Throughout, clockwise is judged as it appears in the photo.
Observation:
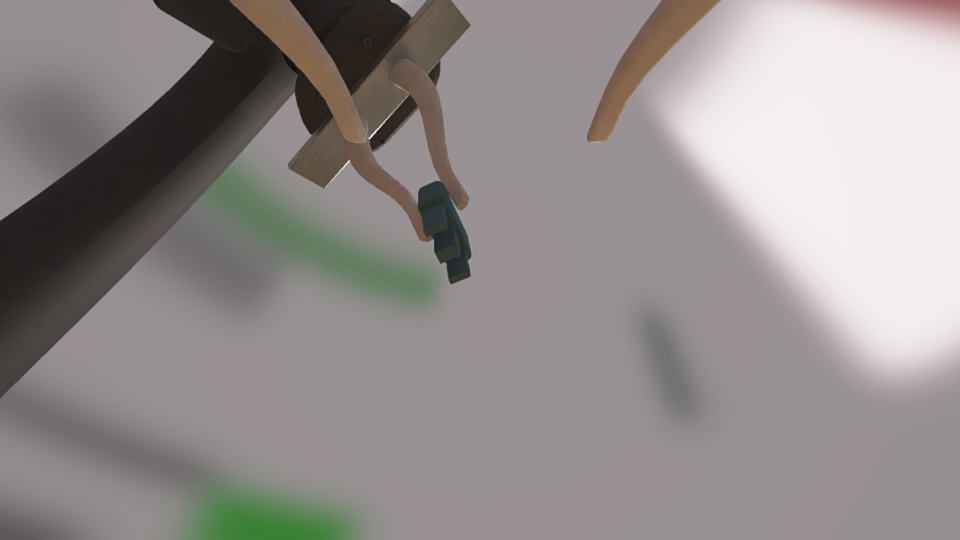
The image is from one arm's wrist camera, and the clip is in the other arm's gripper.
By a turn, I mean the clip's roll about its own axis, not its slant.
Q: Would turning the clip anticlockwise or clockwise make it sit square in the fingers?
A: anticlockwise
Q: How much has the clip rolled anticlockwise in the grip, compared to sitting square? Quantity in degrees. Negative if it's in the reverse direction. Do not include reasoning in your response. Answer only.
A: -22
